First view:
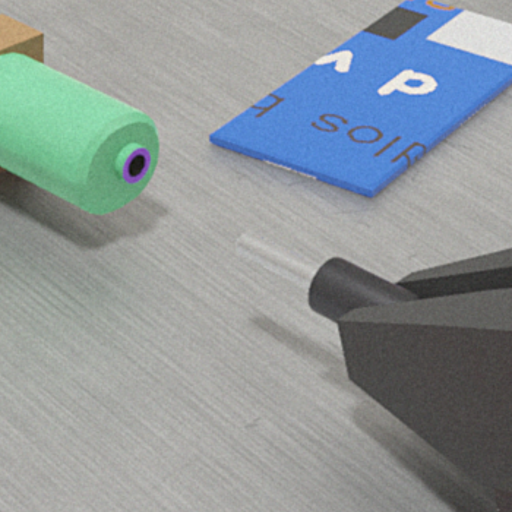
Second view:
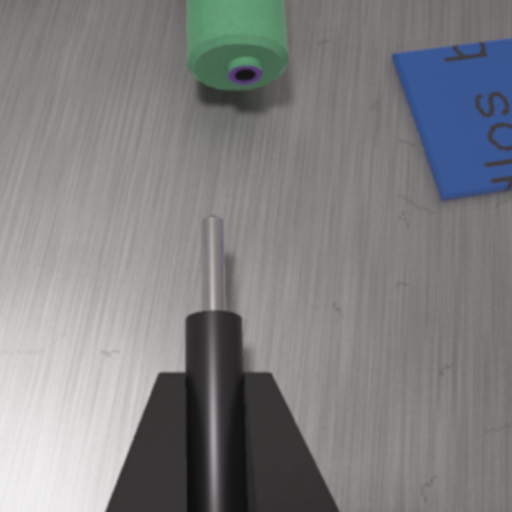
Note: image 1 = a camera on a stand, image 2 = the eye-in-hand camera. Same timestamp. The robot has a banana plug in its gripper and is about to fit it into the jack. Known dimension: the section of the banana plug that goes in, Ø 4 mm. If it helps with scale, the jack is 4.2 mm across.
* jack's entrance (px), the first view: (136, 165)
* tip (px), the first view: (242, 241)
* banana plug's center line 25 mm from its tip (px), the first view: (362, 302)
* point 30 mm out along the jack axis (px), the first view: (269, 231)
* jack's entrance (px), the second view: (245, 75)
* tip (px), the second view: (212, 218)
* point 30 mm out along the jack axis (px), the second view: (252, 218)
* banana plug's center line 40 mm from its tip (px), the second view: (215, 459)
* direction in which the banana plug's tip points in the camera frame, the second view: [0.00, -0.91, 0.42]
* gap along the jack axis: 30.7 mm
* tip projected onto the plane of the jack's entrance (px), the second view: (208, 69)
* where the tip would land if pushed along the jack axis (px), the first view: (105, 172)
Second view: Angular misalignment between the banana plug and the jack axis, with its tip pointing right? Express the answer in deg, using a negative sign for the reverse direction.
0
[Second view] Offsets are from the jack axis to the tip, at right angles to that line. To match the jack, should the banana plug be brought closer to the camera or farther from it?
Farther
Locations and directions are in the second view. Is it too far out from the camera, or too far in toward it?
Too far in toward the camera, 2.3 mm.
